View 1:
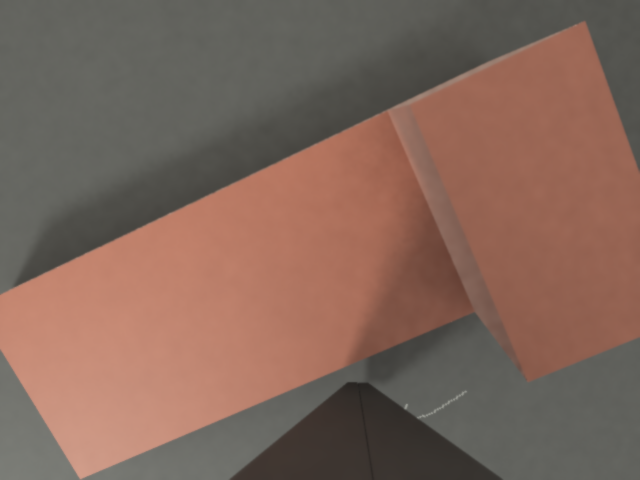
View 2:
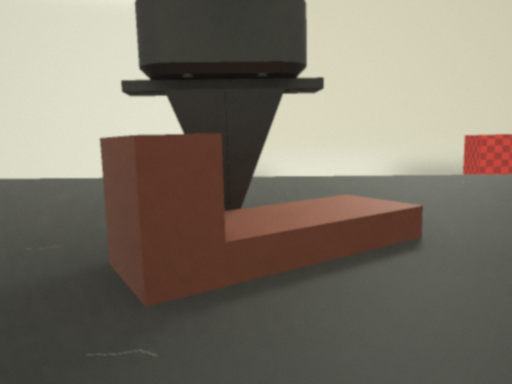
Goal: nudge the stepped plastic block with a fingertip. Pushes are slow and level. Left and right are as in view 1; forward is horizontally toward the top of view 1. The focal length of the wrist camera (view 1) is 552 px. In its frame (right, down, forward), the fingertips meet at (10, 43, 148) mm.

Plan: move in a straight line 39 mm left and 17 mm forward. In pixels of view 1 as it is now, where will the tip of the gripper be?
(209, 338)

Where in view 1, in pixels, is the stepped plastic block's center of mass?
(343, 255)

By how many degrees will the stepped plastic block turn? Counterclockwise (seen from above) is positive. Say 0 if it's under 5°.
-20
